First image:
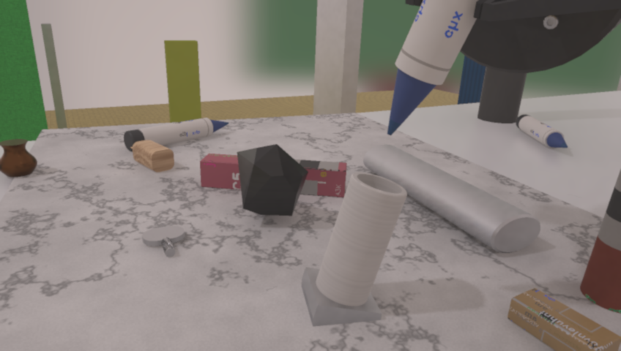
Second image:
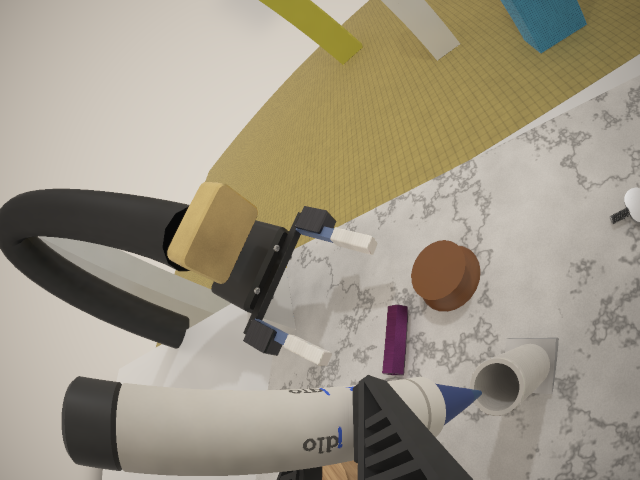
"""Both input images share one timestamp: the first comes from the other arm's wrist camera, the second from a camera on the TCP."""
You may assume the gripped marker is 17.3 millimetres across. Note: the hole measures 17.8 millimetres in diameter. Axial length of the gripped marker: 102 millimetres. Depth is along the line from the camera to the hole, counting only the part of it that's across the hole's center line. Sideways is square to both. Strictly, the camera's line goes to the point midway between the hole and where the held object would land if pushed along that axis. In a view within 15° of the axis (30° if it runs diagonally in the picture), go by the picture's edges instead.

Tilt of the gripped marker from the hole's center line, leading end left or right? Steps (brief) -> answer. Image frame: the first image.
Leading end at (389, 134)
30 mm back along its center line: (426, 57)
If it were straight, that would be at (418, 52)
The difference has a component of 9.6 px right
At about 2.99 px/mm, that's 9.6 / 2.99 = 3.2 mm
Its tail end leans asin(3.2 / 30) = 6° that way, so its leading end points left
Answer: Left
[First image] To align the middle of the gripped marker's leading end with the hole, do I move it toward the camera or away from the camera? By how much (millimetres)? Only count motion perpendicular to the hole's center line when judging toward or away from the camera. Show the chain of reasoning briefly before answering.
The first image: leading end at (389, 134), hole at (379, 183)
The second image: leading end at (479, 393), hole at (496, 387)
Let g be the gap along the axis, d the offset away from the first image's camera, and s the offset to the right in the first image
s ≈ -2.6 mm
In the first image it looks 18.1 mm out along the axis: 0.97 g + 0.25 d = 18.1
In the second image it looks -1.2 mm across the axis (down is positive): 0.87 d + 0.5 s = -1.2
Solving: g = 18.6 mm, d = 0.1 mm
Answer: Toward, 0.1 mm
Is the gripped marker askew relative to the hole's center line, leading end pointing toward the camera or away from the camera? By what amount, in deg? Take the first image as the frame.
Away, 13°
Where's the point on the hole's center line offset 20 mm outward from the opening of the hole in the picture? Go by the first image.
(397, 133)
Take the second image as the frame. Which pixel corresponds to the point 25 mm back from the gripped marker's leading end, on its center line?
(419, 409)
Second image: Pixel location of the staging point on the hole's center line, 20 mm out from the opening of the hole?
(473, 400)
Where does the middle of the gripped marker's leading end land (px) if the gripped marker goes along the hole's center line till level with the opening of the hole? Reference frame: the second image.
(499, 381)
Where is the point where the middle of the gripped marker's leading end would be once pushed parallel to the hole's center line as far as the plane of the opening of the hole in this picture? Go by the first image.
(372, 180)
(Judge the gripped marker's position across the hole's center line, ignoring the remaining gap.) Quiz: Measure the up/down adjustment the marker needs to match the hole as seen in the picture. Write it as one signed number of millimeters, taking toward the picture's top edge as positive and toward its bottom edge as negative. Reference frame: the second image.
-1.2 mm
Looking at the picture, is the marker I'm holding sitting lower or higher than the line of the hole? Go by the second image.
higher
